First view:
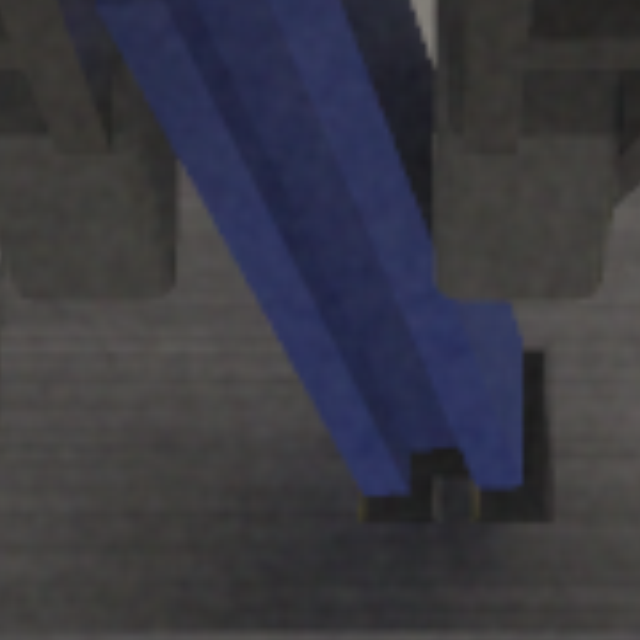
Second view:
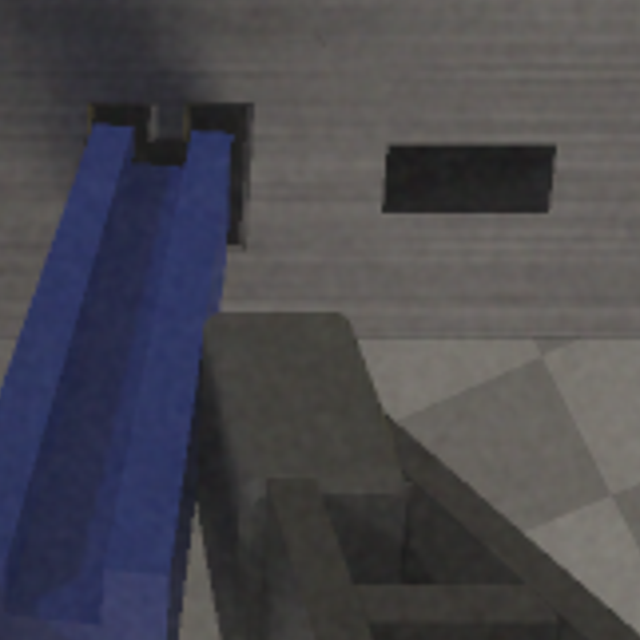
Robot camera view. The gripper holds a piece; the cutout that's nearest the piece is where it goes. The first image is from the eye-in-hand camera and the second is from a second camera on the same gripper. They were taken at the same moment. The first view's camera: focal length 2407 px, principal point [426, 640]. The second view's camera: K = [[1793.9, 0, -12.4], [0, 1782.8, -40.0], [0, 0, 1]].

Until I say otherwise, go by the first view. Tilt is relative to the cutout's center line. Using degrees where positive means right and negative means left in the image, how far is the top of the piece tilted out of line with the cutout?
-10°
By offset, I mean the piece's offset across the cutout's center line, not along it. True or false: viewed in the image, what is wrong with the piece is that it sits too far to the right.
False
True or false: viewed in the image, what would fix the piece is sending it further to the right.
True
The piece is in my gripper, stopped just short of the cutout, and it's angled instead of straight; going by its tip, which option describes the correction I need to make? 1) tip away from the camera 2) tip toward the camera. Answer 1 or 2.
1
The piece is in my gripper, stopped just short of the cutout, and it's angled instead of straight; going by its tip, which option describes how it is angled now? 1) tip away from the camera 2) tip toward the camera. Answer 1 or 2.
2
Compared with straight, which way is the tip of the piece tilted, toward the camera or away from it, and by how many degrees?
Toward the camera, 3°
